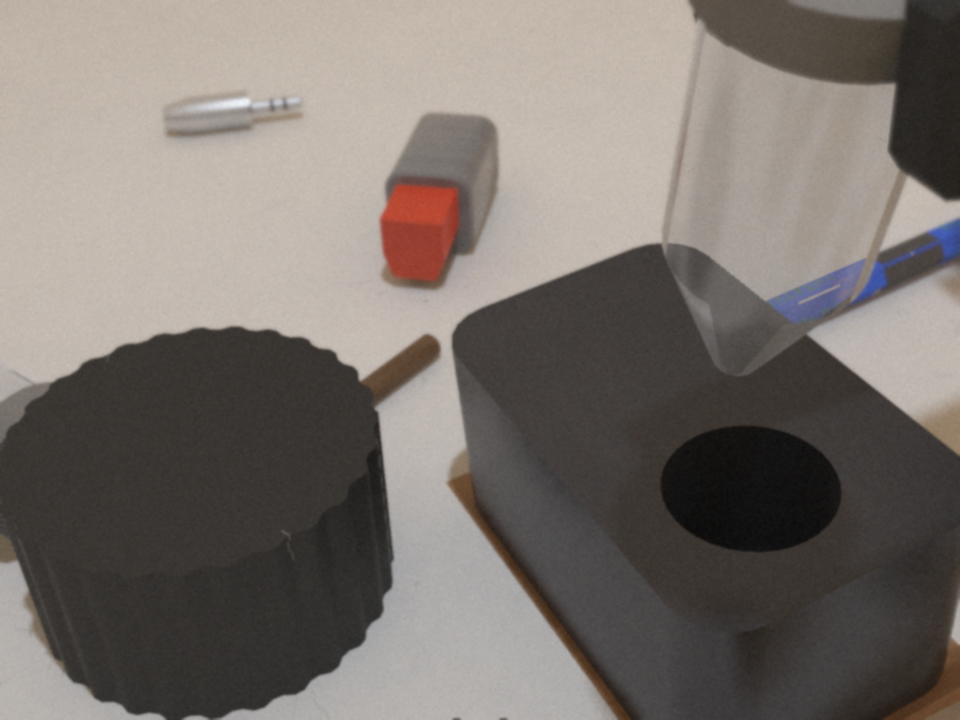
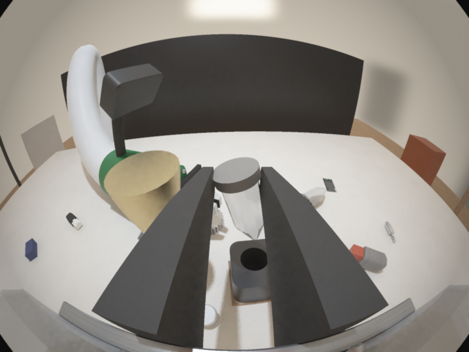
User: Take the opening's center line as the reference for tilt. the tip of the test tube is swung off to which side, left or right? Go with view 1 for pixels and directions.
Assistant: left
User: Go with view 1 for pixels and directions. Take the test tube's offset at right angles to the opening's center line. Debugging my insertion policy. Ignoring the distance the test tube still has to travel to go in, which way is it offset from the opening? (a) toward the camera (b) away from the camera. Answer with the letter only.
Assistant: a
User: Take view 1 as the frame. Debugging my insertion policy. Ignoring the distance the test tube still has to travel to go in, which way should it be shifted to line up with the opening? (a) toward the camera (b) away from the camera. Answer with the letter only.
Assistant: b
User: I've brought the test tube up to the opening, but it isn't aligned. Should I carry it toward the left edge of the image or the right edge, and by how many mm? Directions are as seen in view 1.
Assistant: The right edge, 2.4 mm
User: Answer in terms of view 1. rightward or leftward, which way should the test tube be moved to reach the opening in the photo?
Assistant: rightward
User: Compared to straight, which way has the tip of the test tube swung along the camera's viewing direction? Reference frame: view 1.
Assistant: Away from the camera
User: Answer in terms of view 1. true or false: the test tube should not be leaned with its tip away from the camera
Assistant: true
